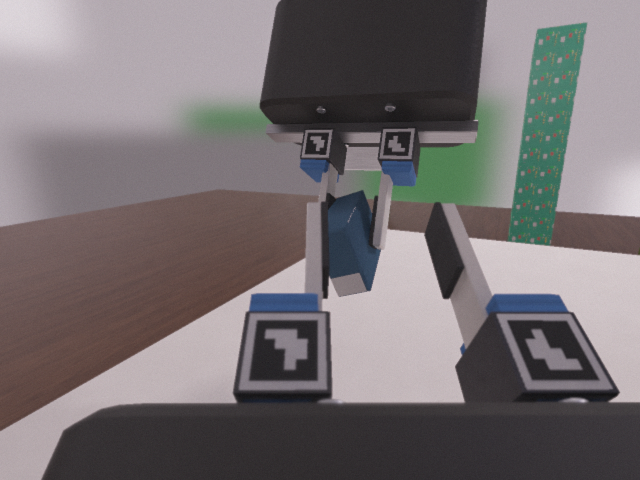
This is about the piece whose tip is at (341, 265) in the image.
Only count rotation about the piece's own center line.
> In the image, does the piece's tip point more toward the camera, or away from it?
Toward
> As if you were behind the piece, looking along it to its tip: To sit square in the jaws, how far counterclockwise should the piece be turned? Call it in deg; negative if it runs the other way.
19
